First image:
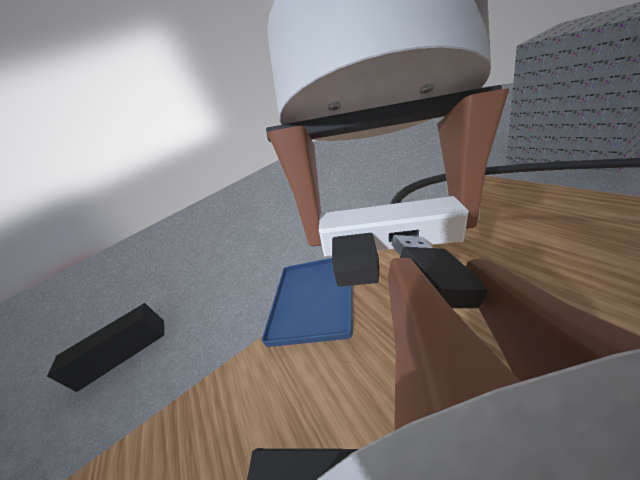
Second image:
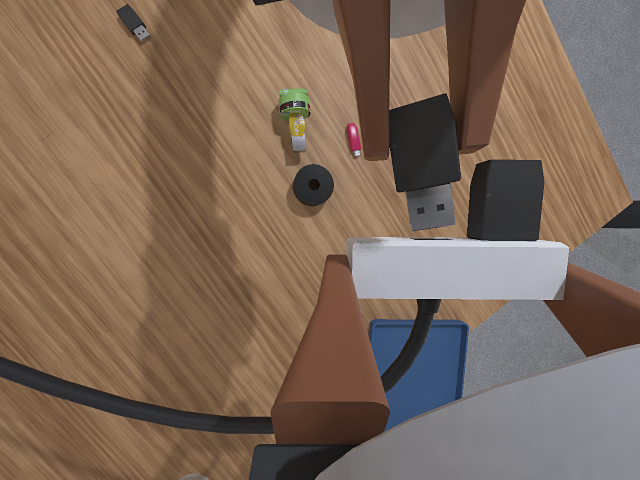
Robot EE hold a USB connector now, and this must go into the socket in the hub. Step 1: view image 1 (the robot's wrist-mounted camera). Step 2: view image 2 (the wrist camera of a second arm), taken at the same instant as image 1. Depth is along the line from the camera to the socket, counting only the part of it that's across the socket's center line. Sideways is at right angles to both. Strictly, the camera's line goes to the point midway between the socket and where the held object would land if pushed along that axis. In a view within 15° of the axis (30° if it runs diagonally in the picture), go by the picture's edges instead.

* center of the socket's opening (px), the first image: (403, 236)
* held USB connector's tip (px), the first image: (406, 240)
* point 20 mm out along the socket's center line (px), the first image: (417, 266)
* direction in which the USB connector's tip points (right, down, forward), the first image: [-0.15, -0.47, 0.87]
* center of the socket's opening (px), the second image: (431, 239)
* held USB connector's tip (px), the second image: (432, 227)
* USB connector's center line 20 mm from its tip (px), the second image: (422, 159)
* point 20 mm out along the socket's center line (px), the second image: (435, 171)
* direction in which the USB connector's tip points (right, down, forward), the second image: [0.20, 0.97, 0.15]
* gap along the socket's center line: 4 mm
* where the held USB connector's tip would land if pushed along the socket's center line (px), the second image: (431, 239)
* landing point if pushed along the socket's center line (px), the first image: (404, 235)

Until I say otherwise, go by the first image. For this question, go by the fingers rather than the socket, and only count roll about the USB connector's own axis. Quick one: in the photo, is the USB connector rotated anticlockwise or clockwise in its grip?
It's rotated clockwise in its grip.

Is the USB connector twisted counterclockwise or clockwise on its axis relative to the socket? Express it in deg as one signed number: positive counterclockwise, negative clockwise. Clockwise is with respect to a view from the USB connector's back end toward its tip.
-18.0

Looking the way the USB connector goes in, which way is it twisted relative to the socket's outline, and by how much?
Clockwise, 18.0°

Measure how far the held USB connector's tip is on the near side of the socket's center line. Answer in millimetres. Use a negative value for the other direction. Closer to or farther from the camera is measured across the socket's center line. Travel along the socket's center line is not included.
0

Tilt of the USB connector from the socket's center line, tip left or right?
left

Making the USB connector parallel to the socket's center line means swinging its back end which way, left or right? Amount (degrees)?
left, 12.1°

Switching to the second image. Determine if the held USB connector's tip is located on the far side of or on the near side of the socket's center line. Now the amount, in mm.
0 mm
